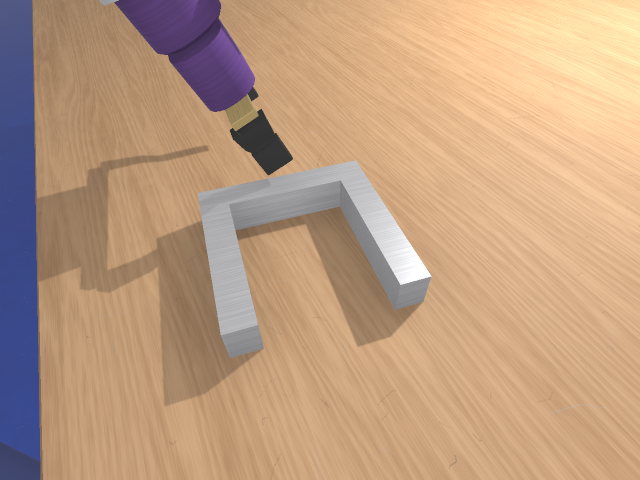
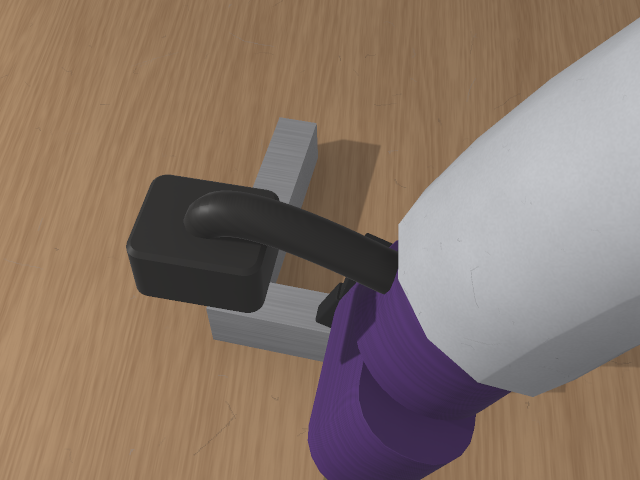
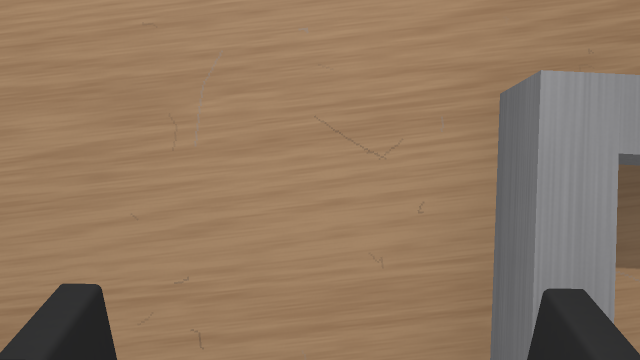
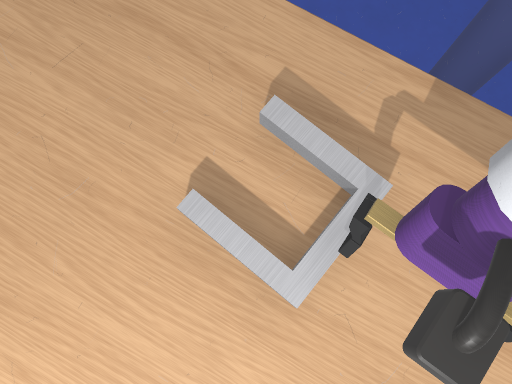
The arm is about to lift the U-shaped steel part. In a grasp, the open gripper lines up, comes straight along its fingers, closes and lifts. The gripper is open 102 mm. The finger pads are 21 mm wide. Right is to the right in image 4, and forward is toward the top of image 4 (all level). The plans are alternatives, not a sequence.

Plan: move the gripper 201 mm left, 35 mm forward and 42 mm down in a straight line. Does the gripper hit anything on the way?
Yes.

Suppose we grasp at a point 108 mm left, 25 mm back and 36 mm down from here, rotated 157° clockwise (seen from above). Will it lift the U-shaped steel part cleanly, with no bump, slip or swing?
No.

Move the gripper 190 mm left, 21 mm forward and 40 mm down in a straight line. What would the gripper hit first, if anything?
The U-shaped steel part

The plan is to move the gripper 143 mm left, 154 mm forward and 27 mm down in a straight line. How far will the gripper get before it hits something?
About 109 mm
